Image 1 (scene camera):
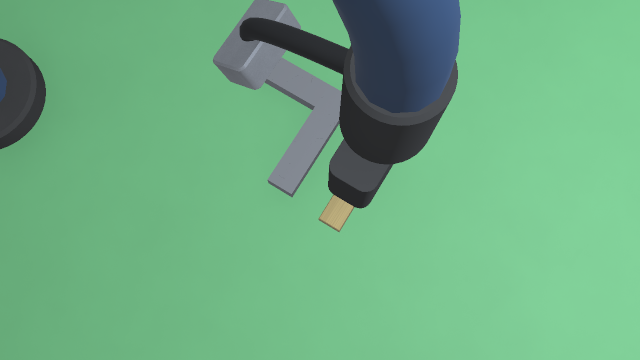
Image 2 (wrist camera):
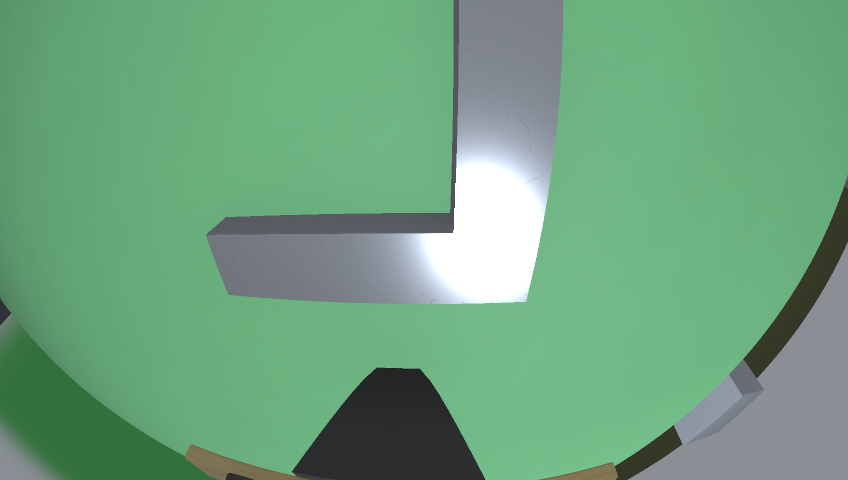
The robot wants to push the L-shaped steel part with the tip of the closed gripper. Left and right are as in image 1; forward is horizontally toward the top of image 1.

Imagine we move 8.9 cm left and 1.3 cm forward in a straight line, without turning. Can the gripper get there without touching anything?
No
